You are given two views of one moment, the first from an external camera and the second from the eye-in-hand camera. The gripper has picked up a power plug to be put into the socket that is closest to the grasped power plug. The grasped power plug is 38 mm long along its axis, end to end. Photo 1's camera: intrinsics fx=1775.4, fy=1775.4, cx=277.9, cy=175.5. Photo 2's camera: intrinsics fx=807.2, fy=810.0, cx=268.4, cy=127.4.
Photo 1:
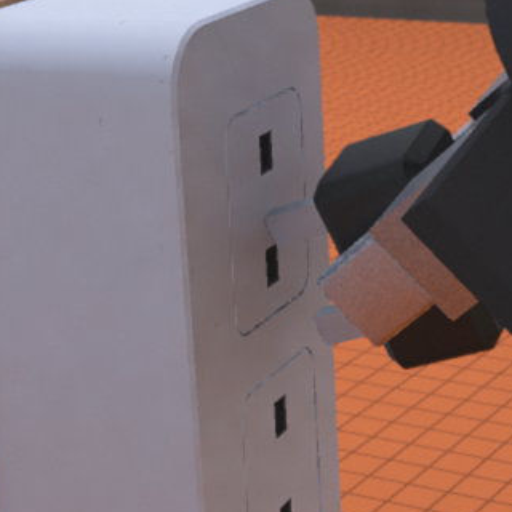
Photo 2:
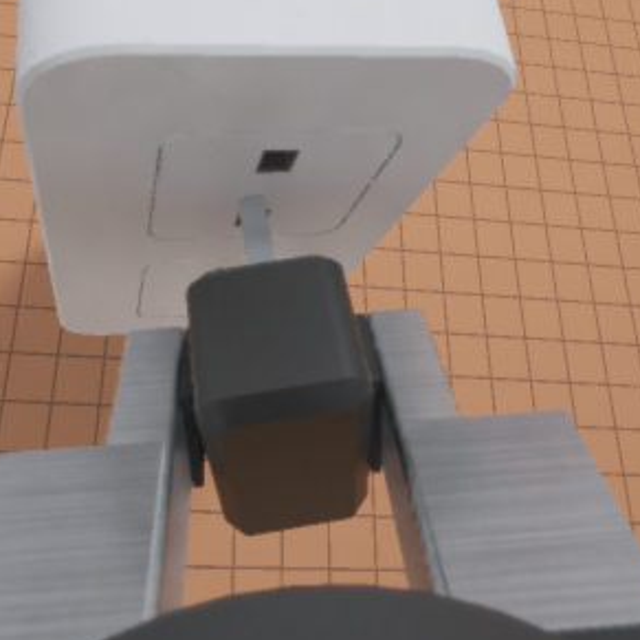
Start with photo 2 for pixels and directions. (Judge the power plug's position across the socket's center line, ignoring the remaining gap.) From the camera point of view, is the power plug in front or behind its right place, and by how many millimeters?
Behind, 13 mm

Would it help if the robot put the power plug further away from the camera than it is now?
No

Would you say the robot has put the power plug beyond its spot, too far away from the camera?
Yes

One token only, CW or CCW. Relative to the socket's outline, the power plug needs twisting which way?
CW

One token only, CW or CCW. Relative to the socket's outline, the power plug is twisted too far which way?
CCW

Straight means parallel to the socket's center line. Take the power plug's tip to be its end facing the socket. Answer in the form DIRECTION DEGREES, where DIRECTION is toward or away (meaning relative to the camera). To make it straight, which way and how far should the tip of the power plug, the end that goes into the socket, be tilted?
toward 19

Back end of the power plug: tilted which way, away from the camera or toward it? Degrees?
Toward the camera, 19°

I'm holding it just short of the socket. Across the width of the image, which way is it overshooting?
To the left.

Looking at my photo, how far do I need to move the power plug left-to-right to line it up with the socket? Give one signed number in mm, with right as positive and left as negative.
+2 mm

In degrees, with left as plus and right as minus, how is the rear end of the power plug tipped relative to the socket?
-3°
